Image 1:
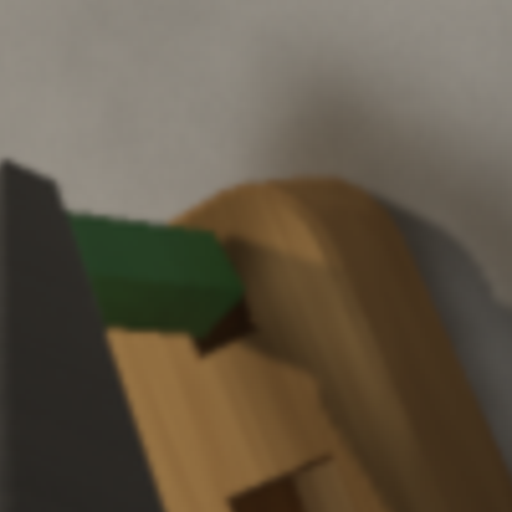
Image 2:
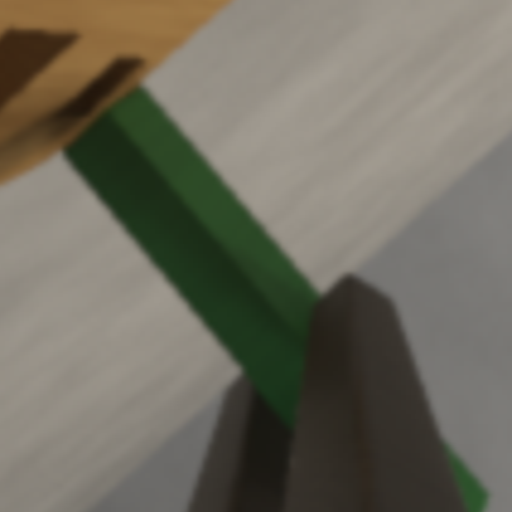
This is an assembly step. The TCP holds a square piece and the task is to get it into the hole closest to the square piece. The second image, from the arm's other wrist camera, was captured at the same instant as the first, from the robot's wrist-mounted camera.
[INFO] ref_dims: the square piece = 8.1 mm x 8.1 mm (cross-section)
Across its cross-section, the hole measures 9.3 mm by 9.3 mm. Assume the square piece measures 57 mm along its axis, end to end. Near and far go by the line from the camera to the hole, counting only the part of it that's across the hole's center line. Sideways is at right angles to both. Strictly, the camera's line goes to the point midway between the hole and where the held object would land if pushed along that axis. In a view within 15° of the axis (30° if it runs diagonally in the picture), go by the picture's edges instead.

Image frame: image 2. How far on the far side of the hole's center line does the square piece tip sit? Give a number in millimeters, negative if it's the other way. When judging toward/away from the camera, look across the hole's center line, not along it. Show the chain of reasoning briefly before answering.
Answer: Image 2: tip at (100, 116), hole at (102, 87)
Image 1: tip at (211, 283), hole at (211, 304)
Let g be the gap along the axis, d the offset away from image 2's camera, and s the offset to the right in image 2
s ≈ -1.9 mm
In image 2 it looks 2.3 mm out along the axis: 0.97 g + 0.25 d = 2.3
In image 1 it looks -2.1 mm across the axis (down is positive): -1.0 d - 0.09 s = -2.1
Solving: g = 1.8 mm, d = 2.3 mm
=> 2.3
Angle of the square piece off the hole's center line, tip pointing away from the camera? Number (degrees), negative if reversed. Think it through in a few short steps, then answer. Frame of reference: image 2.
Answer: If it were straight, the square piece would be seen about 76° from end-on
It's seen about 86° from end-on
Its rear end leans 86 - 76 = 10° away from the camera, so its tip points toward the camera
=> -10
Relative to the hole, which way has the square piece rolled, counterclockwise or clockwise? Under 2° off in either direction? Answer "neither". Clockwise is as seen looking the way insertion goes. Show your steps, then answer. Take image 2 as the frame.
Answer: Across its tip, its midline runs from (80, 135) to (120, 97)
Matched to the hole, that would run from (76, 137) to (124, 94)
So it's rolled about 17° counterclockwise
=> counterclockwise
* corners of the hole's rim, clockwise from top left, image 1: (168, 279), (223, 248), (256, 330), (198, 359)
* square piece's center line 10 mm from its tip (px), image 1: (148, 277)
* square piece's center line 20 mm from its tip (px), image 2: (221, 260)
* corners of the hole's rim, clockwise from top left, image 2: (52, 116), (116, 58), (149, 59), (88, 115)
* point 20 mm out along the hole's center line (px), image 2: (214, 238)
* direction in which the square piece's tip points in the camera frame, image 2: [-0.66, -0.75, 0.08]
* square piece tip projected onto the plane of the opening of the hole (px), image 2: (90, 103)
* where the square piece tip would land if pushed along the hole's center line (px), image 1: (221, 282)
